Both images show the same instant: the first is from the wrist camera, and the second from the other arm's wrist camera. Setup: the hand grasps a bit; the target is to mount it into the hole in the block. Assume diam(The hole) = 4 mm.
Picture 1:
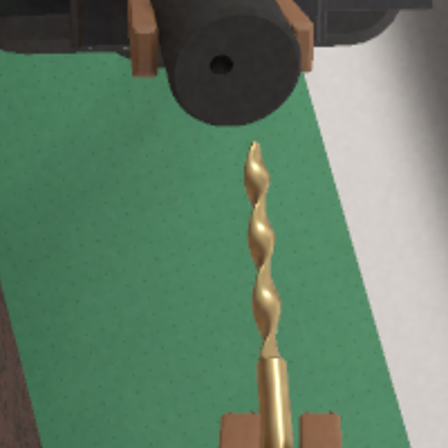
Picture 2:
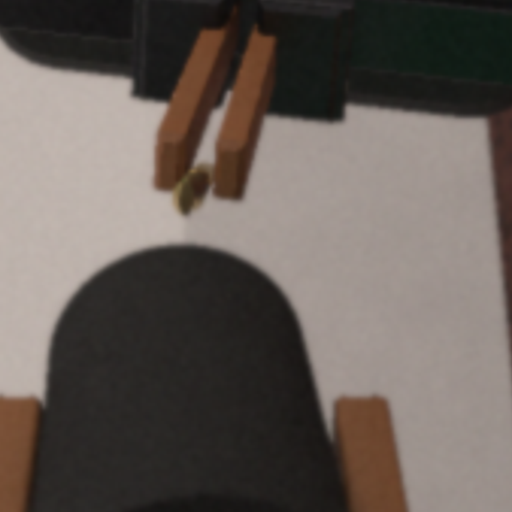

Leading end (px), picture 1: (254, 149)
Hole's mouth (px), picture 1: (221, 65)
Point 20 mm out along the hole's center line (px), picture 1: (243, 126)
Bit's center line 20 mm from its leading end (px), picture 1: (264, 276)
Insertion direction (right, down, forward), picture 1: [-0.23, -0.41, 0.88]
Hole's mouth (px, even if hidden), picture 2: (206, 342)
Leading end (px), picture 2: (186, 199)
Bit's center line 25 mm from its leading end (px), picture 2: (195, 186)
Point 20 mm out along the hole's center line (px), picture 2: (193, 233)
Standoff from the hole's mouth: 26.9 mm
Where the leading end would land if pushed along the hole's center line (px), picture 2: (202, 337)
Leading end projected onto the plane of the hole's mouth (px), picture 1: (223, 62)

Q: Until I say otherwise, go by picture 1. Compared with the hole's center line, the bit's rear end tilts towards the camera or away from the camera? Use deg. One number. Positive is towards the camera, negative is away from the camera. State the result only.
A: -20.2

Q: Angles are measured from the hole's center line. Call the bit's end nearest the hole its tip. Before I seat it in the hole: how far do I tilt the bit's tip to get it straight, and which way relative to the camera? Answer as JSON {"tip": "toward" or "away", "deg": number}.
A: {"tip": "away", "deg": 20.2}

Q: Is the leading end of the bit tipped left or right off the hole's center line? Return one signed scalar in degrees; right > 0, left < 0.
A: 12.9
